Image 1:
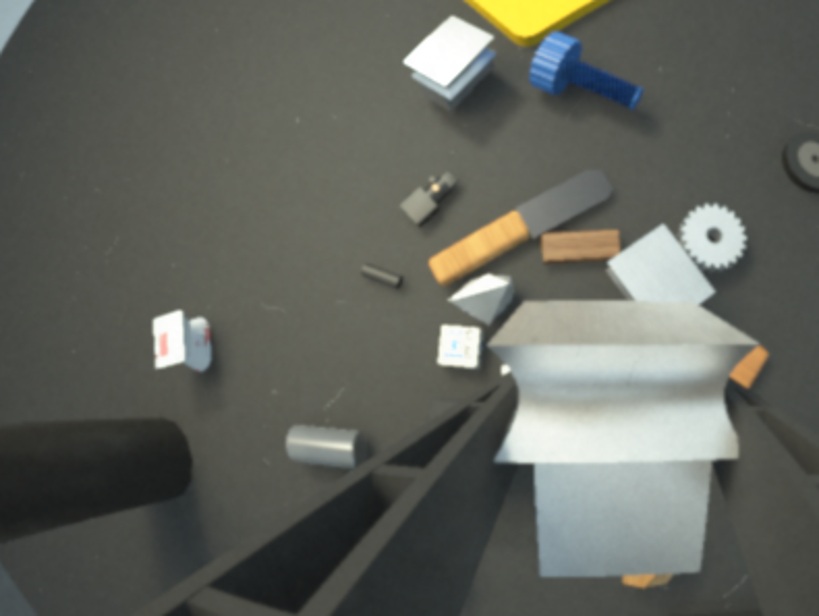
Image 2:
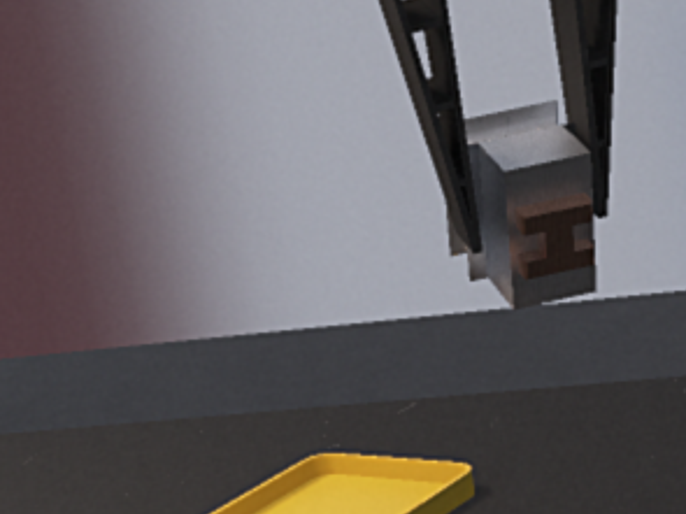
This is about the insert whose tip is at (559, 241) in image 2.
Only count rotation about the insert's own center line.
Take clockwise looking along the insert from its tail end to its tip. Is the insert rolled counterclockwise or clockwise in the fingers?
counterclockwise
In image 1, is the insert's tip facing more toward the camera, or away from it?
away
